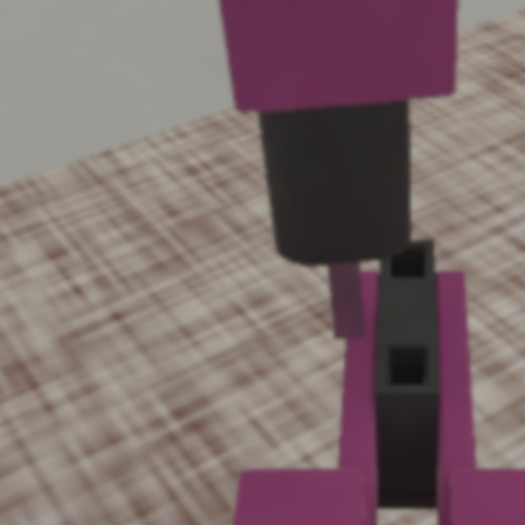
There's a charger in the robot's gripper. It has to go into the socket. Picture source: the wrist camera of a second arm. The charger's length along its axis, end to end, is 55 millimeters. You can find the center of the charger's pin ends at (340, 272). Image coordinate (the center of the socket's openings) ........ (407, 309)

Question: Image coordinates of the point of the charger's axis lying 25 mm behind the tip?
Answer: (328, 116)

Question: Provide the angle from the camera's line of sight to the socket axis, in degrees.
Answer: 50°

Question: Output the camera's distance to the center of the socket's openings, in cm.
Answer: 13.5 cm

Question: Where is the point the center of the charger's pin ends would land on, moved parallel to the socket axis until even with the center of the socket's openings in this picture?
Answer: (340, 276)

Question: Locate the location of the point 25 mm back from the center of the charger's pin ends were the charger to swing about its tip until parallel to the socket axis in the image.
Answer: (331, 113)

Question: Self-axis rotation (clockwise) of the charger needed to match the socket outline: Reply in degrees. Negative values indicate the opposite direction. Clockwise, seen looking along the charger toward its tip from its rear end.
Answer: 8

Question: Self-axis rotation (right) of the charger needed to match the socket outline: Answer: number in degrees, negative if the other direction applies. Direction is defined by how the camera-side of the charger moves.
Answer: -8

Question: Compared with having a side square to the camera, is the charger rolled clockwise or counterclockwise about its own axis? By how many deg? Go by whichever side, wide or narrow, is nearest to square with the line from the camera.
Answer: Counterclockwise, 2°

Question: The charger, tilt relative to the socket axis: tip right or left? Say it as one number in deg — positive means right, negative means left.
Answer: 1

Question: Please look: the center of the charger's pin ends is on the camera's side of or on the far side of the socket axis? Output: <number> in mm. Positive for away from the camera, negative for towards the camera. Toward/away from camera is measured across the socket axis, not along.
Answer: 7.8
